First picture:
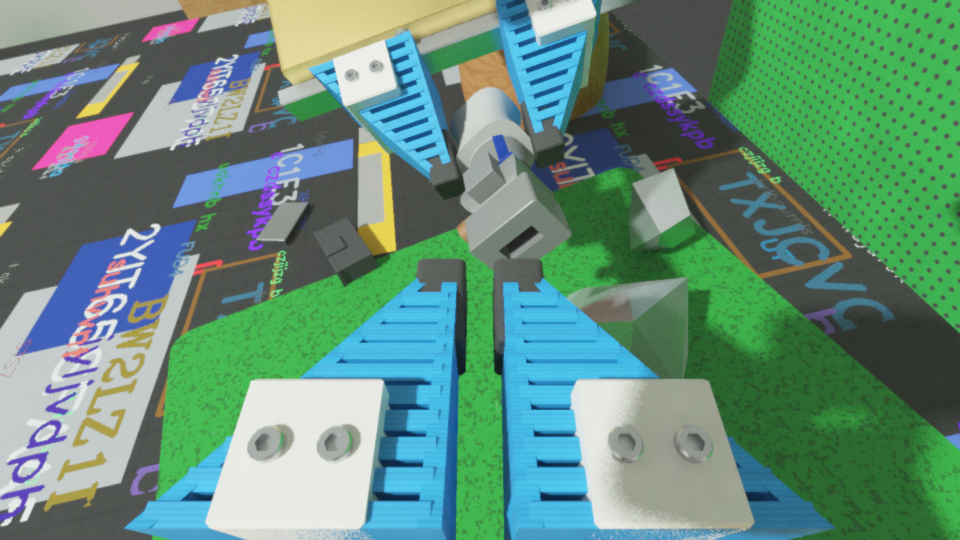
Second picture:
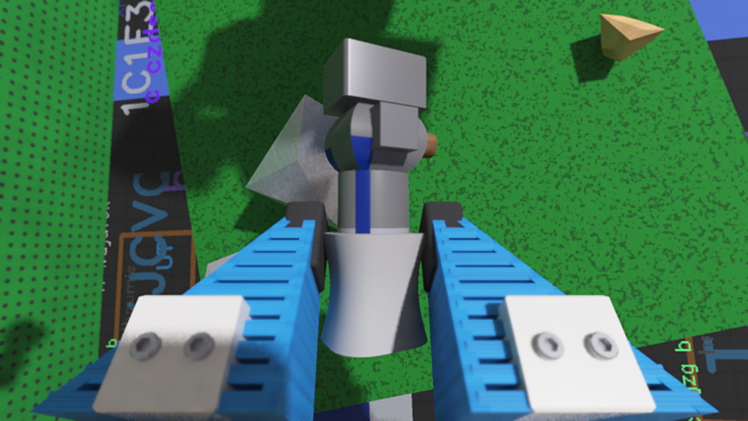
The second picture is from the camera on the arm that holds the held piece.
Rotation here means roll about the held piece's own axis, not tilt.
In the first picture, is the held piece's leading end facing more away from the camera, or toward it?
toward
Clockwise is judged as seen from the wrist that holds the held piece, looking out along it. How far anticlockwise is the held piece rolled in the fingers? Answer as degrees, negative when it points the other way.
-26.0
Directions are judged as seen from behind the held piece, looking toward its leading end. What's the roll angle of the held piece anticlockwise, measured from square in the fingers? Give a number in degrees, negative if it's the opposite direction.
-26.0
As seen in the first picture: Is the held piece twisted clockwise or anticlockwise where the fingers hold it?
anticlockwise
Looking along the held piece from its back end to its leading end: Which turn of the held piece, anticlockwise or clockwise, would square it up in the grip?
anticlockwise
